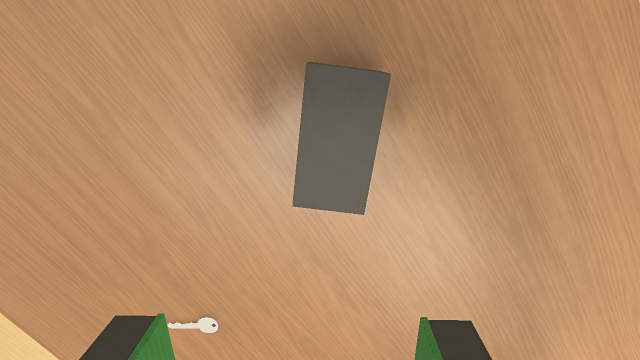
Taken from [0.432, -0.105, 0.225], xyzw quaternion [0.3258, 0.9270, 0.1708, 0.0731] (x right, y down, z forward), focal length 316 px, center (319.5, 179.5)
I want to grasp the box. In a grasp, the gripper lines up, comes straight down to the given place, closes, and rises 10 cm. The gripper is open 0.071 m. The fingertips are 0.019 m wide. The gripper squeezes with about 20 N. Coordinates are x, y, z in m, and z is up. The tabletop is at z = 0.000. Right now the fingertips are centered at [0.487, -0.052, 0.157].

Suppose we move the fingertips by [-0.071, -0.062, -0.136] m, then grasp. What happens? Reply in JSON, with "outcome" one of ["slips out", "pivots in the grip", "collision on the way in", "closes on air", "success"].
{"outcome": "closes on air"}

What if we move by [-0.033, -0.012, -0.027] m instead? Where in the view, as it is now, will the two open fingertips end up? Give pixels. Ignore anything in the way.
[246, 206] and [460, 207]

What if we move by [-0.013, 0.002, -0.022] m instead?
[228, 271] and [434, 273]

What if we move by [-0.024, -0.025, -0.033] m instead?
[206, 186] and [411, 186]

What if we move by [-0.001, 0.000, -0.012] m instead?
[191, 303] and [410, 306]
